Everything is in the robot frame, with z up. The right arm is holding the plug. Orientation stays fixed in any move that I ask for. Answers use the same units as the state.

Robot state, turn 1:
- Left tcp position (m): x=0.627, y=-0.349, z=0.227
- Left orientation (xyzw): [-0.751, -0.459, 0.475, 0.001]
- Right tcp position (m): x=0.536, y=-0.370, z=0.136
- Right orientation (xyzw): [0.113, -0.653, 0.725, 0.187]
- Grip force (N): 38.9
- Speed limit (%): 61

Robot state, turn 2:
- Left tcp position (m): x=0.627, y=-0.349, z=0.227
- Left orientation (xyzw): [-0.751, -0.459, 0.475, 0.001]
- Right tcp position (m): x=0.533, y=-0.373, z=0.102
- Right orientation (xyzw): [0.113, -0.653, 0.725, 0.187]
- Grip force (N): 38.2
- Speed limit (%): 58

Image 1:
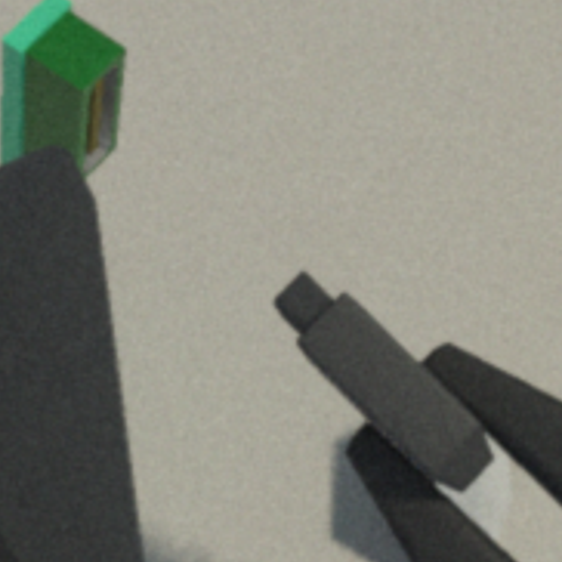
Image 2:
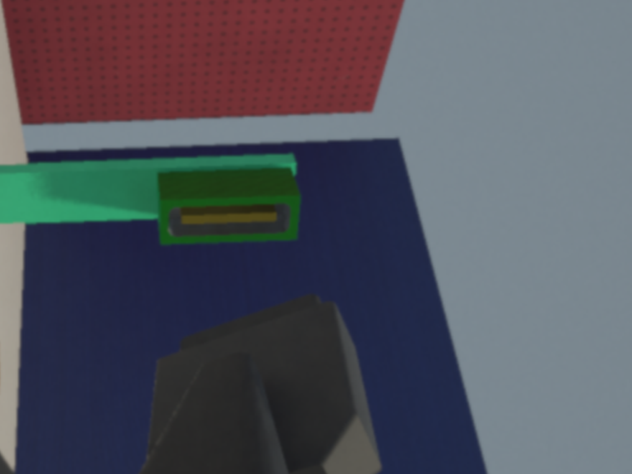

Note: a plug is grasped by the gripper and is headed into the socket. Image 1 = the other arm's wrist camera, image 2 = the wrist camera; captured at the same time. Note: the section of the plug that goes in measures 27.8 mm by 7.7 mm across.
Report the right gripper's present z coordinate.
0.102 m
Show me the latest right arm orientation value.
[0.113, -0.653, 0.725, 0.187]
